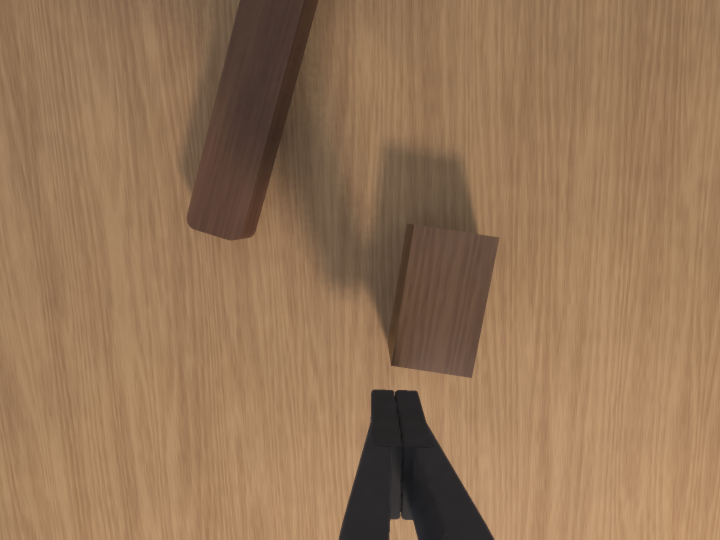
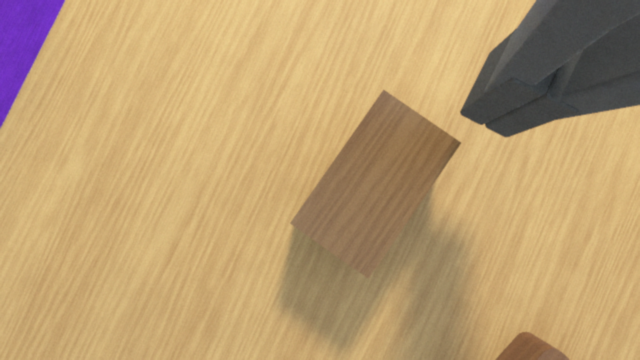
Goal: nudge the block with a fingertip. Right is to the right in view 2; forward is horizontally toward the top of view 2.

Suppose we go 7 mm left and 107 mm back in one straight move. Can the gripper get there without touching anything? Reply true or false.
true
